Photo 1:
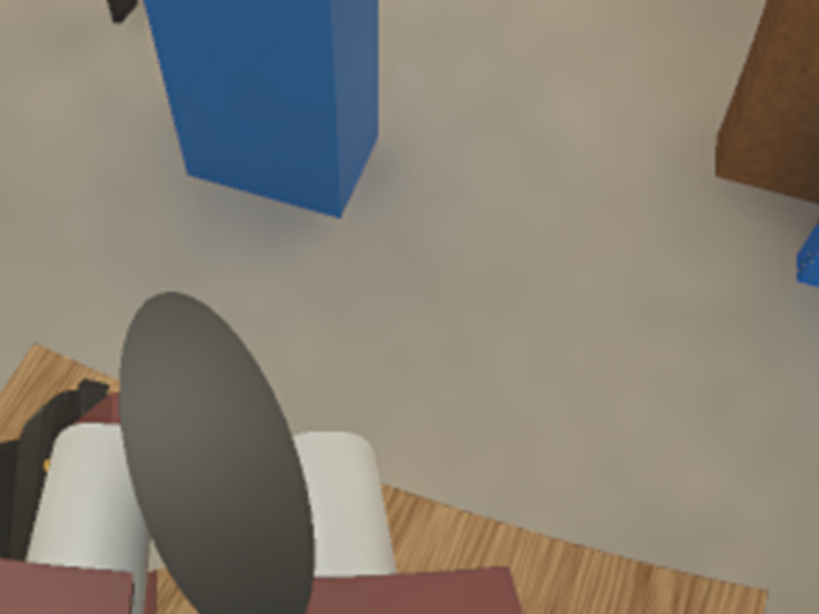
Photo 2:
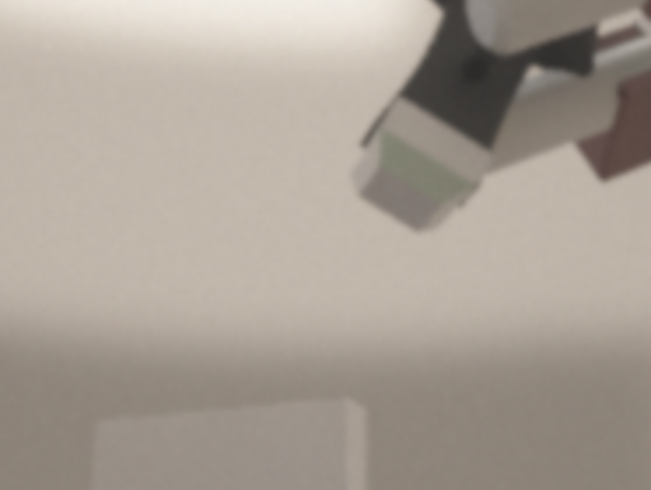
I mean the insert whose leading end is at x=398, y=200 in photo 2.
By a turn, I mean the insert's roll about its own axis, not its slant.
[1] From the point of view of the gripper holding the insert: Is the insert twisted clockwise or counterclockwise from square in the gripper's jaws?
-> Counterclockwise
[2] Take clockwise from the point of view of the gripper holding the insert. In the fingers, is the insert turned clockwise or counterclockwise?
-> Counterclockwise
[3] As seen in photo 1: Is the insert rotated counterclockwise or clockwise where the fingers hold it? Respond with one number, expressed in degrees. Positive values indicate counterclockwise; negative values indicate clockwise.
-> 19
